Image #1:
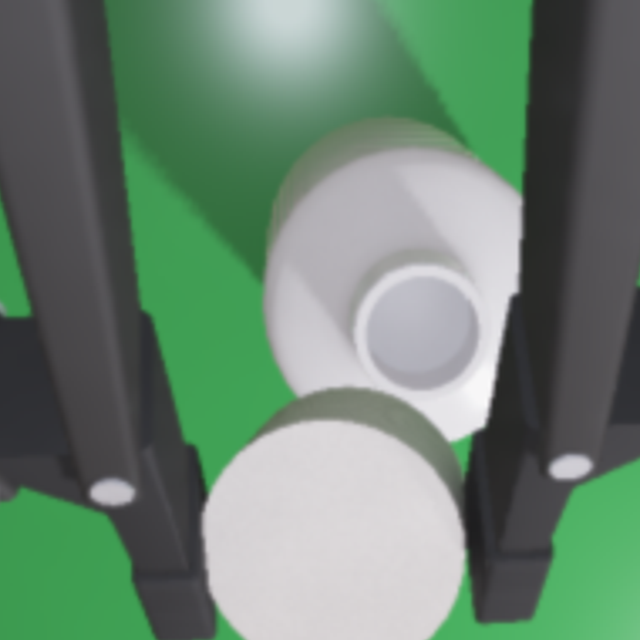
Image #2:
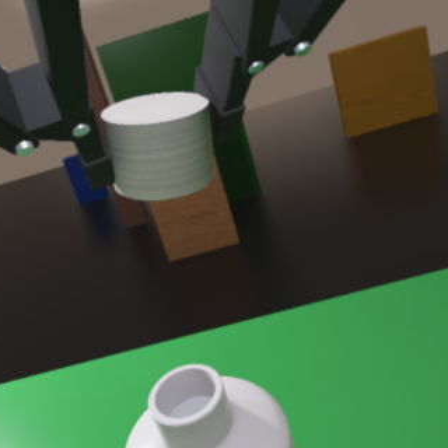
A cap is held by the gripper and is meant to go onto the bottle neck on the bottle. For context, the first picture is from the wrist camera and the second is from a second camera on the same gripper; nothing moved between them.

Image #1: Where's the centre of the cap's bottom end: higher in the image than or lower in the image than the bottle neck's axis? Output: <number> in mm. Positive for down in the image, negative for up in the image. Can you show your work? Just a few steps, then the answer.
Leading end at (351, 501), bottle neck at (422, 334)
Gap along the axis ≈ 87.2 mm
Pushed straight on, it lands at (333, 358)
Its miss has a component of 21.6 px down in the image
Scale that way ≈ 4.41 px/mm
Offset = 21.6 / 4.41 = 4.9 mm
=> +4.9
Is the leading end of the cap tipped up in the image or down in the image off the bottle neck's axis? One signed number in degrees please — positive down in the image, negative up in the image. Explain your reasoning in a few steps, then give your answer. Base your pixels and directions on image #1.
Leading end at (351, 501)
20 mm back along its center line: (337, 538)
If it were straight, that would be at (358, 552)
The difference has a component of 14.0 px up in the image
At about 6.27 px/mm, that's 14.0 / 6.27 = 2.2 mm
Its back end leans asin(2.2 / 20) = 6° that way, so its leading end points down in the image
=> +6
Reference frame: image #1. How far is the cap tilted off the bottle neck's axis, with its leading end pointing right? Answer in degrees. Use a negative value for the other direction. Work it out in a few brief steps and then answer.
Leading end at (351, 501)
20 mm back along its center line: (337, 538)
If it were straight, that would be at (358, 552)
The difference has a component of 20.6 px left
At about 6.83 px/mm, that's 20.6 / 6.83 = 3.0 mm
Its back end leans asin(3.0 / 20) = 9° that way, so its leading end points right
=> +9
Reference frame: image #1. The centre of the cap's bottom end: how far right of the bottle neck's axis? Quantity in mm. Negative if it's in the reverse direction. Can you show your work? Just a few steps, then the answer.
Leading end at (351, 501), bottle neck at (422, 334)
Gap along the axis ≈ 87.2 mm
Pushed straight on, it lands at (333, 358)
Its miss has a component of 89.6 px left
Scale that way ≈ 4.41 px/mm
Offset = 89.6 / 4.41 = 20.3 mm
=> -20.3
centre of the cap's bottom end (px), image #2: (164, 177)
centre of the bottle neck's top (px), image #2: (185, 392)
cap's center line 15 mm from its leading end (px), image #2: (159, 139)
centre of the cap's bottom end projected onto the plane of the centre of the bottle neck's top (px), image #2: (226, 364)
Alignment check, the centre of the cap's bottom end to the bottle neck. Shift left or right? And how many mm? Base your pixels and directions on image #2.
20.0 mm left
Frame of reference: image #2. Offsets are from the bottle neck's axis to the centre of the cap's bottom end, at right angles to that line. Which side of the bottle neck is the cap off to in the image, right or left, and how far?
Right, 20.0 mm
